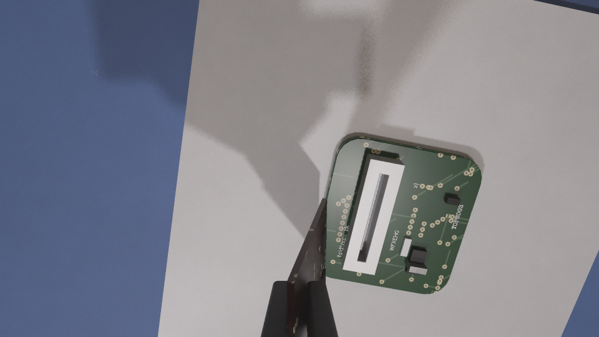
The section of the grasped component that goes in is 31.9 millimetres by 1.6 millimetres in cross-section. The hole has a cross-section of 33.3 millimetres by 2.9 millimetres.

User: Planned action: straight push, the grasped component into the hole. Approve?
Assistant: No. Swing the grasped component's rear end 7.8° right and 7.4° away from the camera, pivoting on its tip. Twist it 11.2° clockwise, as seen from its rear end. Shift the grasped component 18.2 mm right and 2.3 mm toward the camera. Then guide it straight in.
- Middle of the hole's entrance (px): (372, 219)
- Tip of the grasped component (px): (324, 243)
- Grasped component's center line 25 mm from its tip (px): (314, 274)
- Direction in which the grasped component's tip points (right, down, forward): [0.16, -0.20, 0.97]
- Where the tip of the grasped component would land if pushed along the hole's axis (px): (323, 237)
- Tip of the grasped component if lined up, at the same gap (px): (374, 224)
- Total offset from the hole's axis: 18.4 mm
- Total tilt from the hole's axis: 10.7°
